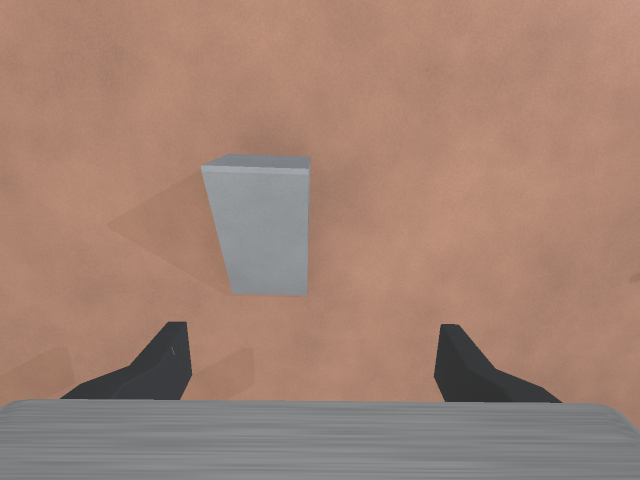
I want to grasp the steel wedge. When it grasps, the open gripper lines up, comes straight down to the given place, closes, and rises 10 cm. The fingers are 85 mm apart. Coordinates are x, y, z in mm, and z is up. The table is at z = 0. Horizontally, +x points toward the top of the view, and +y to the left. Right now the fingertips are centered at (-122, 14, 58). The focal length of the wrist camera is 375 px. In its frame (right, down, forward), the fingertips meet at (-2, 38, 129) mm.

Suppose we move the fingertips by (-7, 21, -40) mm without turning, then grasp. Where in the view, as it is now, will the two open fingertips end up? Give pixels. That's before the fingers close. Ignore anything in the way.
(173, 309) and (362, 311)

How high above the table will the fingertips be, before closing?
18 mm

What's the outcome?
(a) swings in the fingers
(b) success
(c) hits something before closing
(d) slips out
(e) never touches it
e

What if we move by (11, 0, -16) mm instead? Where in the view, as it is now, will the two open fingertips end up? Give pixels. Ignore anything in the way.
(199, 299) and (425, 301)

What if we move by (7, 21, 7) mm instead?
(113, 342) and (379, 345)

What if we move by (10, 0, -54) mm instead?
(224, 263) and (404, 265)

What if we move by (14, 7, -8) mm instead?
(171, 300) and (412, 302)
